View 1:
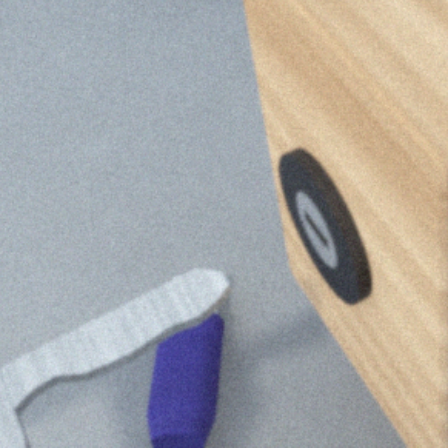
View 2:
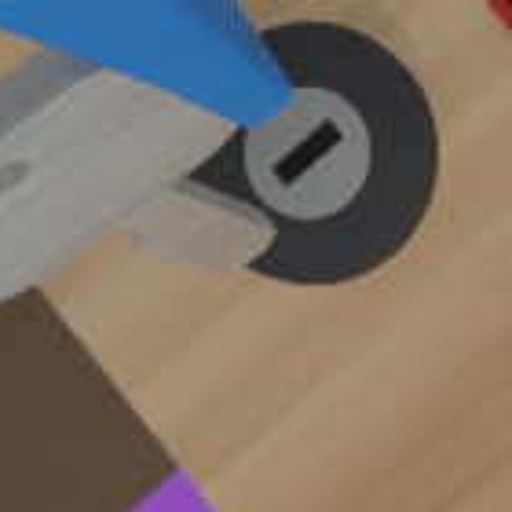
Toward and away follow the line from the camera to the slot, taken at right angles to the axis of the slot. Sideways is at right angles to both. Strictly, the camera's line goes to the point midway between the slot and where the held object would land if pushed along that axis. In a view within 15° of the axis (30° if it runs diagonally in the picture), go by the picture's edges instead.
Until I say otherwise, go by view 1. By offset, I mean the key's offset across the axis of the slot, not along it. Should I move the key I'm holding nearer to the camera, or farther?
I should move it farther.
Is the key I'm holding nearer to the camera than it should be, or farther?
It's nearer than it should be.
